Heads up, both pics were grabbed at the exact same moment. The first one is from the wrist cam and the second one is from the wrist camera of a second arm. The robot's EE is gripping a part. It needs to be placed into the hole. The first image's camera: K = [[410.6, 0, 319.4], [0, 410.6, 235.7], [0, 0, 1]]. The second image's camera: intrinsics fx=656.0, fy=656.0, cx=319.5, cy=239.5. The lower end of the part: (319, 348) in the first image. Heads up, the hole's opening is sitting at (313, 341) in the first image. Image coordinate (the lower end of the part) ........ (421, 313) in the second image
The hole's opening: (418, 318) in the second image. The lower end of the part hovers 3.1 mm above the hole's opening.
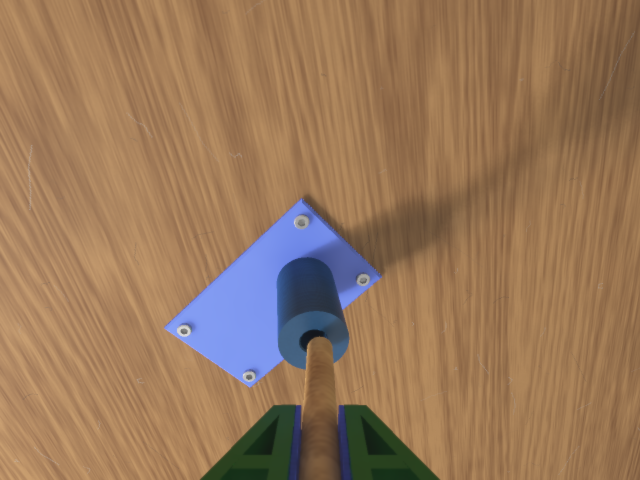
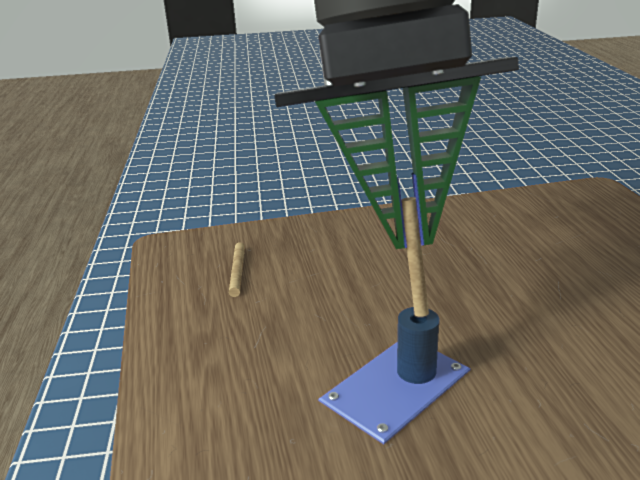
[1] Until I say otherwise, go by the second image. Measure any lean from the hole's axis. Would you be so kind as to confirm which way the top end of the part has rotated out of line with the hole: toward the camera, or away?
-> Away
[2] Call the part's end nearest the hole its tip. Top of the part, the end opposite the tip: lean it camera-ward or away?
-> Camera-ward
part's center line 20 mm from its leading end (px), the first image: (319, 385)
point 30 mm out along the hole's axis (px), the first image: (325, 425)
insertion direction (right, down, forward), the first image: [-0.11, -0.40, 0.91]
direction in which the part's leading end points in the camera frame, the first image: [0.00, -0.17, 0.98]
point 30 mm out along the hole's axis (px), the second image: (420, 268)
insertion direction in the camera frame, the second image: [0.04, 0.87, 0.48]
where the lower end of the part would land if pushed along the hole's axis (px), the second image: (421, 318)
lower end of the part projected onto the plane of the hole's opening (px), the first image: (318, 341)
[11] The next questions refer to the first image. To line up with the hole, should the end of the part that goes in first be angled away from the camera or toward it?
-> toward
